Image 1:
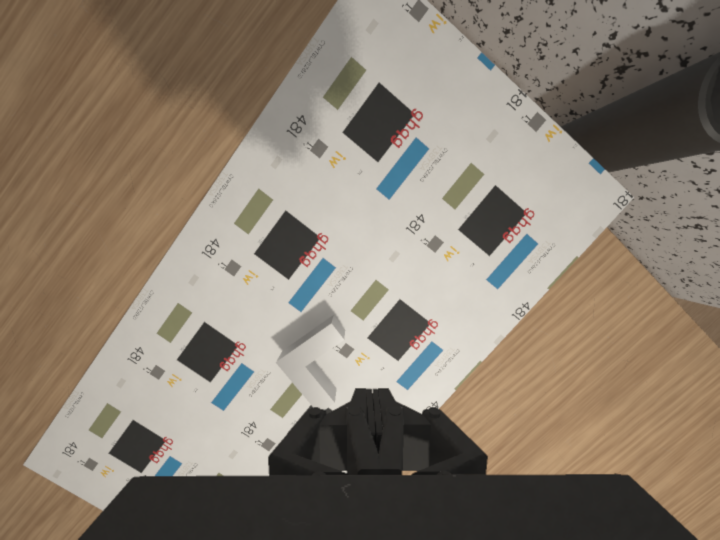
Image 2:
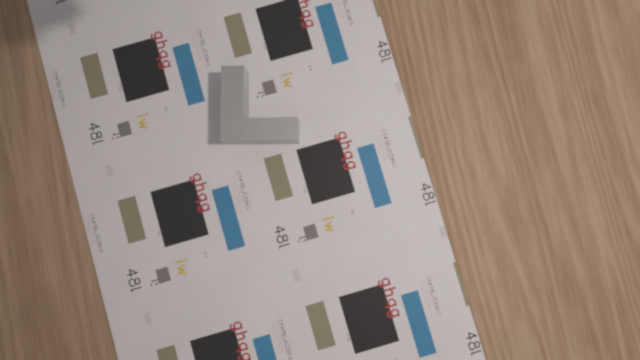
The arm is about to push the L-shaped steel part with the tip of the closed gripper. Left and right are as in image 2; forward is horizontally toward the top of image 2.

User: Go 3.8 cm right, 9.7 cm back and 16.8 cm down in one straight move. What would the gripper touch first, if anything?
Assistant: The L-shaped steel part
